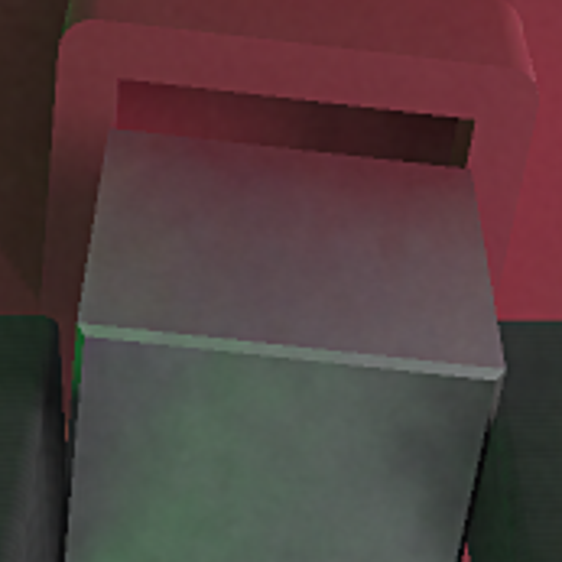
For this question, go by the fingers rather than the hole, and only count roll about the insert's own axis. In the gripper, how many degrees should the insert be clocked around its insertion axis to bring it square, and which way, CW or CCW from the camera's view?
6.6° CCW
